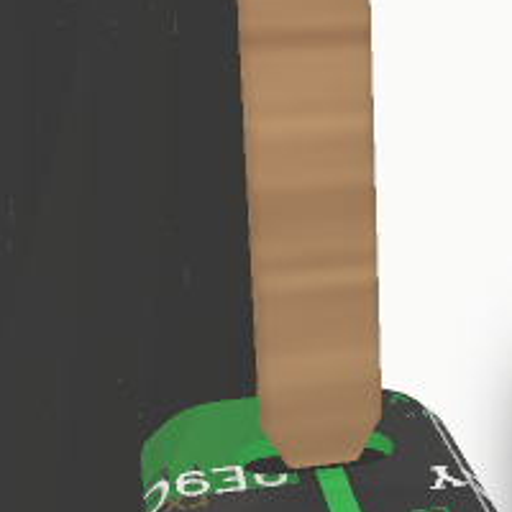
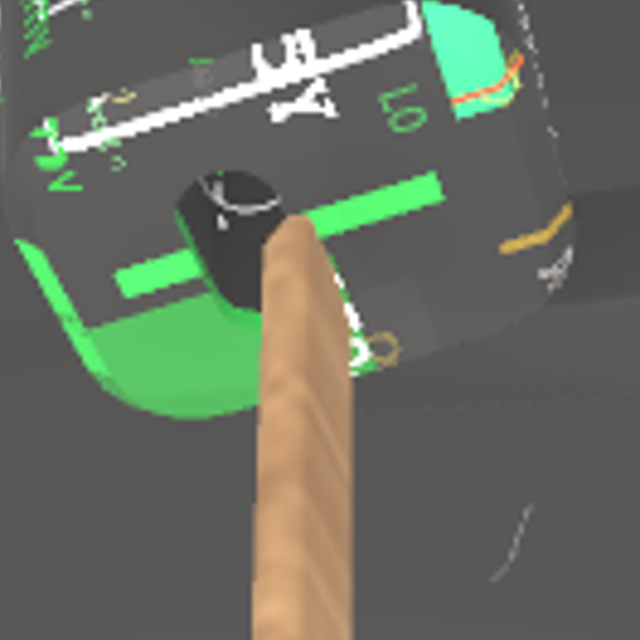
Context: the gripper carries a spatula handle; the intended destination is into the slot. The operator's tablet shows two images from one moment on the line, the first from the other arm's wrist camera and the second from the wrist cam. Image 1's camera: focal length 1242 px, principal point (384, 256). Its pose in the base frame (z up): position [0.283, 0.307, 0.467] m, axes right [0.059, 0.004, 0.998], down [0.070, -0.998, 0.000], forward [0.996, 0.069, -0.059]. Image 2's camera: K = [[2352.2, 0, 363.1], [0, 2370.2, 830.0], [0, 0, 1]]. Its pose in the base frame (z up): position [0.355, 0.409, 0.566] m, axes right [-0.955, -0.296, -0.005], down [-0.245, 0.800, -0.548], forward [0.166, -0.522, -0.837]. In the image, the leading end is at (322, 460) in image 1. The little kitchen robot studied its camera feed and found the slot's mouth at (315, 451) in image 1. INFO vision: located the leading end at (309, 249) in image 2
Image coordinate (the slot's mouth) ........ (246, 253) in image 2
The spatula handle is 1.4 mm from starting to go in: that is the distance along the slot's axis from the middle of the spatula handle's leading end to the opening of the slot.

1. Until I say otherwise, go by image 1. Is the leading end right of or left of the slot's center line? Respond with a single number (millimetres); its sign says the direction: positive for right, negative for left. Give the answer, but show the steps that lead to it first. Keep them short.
Leading end at (322, 460), slot at (315, 451)
Gap along the axis ≈ 1.4 mm
Pushed straight in, it lands at (323, 474)
Its miss has a component of 7.2 px right
Scale that way ≈ 11.01 px/mm
Offset = 7.2 / 11.01 = 0.7 mm
=> 0.7
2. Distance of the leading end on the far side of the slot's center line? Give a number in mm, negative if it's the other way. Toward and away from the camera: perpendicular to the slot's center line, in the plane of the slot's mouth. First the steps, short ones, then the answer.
Image 1: leading end at (322, 460), slot at (315, 451)
Image 2: leading end at (309, 249), slot at (246, 253)
Let g be the gap along the axis, d the offset away from image 1's camera, and s the offset to the right in image 1
s ≈ 0.7 mm
In image 1 it looks -0.8 mm out along the axis: 0.88 g + 0.48 d = -0.8
In image 2 it looks 4.2 mm across the axis (right is positive): -1.0 d - 0.08 s = 4.2
Solving: g = 1.4 mm, d = -4.3 mm
=> -4.3
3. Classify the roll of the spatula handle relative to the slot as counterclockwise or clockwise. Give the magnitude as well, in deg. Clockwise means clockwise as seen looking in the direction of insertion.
1° counterclockwise
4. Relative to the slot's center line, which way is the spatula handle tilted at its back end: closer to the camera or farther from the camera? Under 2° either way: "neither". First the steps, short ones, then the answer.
If it were straight, the spatula handle would be seen about 61° from end-on
It's seen about 68° from end-on
Its back end leans 68 - 61 = 7° farther from the camera, so its leading end points closer to the camera
=> Farther
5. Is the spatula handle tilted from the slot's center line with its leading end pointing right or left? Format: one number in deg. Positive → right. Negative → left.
1
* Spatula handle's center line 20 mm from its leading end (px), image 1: (314, 241)
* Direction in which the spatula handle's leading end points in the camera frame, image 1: [0.03, 0.97, 0.23]
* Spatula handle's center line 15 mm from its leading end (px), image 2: (306, 418)
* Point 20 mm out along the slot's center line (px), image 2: (272, 472)
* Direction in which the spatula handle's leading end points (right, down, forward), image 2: [0.00, -0.84, 0.54]
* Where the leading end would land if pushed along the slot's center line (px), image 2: (307, 235)
